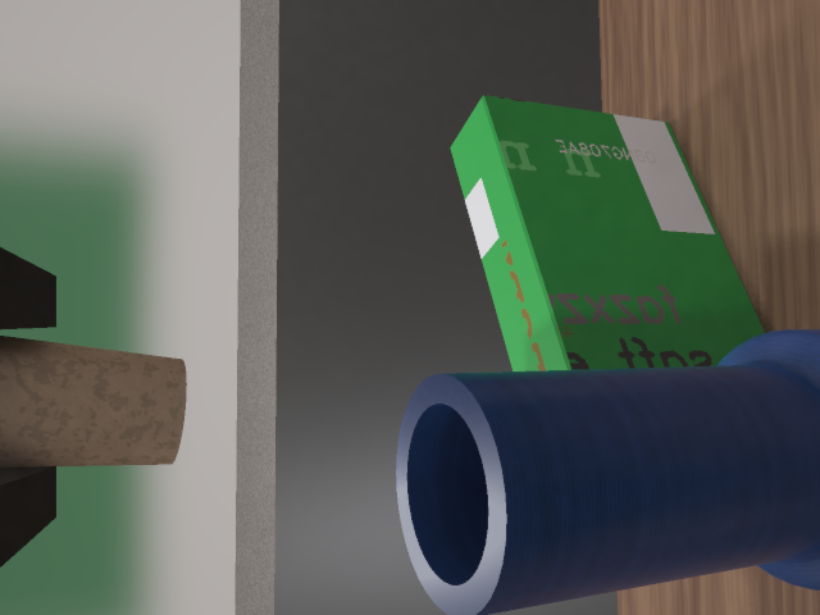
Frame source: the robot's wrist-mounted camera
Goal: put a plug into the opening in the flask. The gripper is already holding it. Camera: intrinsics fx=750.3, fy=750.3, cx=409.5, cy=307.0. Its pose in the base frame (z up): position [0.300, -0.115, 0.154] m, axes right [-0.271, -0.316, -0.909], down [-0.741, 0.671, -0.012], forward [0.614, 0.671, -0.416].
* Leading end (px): [175, 411]
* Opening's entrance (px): [443, 492]
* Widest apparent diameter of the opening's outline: 183 px
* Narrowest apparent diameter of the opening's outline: 79 px
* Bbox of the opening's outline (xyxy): [407, 403, 488, 585]
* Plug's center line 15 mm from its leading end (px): [57, 404]
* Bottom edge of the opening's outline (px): [449, 584]
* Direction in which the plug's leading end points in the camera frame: [0.89, 0.12, 0.43]
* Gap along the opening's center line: 20 mm
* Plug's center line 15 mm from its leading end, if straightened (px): [56, 416]
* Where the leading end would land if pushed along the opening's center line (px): [312, 405]
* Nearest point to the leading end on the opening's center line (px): [241, 512]
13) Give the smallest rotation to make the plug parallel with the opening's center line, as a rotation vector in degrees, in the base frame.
[-5, -4, 0]
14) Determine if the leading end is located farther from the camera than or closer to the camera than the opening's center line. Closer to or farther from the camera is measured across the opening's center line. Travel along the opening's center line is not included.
Farther
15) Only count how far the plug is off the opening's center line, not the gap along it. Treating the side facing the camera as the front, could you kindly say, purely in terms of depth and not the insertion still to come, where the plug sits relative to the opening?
Behind it
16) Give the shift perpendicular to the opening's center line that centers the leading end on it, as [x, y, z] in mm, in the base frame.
[-31.5, -29.7, 0.0]
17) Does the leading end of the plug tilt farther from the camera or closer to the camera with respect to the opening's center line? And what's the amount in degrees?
Farther, 2.4°
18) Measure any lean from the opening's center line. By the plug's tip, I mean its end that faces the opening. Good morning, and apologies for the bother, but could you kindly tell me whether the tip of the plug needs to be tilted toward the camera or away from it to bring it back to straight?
Toward
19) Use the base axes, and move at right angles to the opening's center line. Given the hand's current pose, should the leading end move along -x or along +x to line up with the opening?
-x
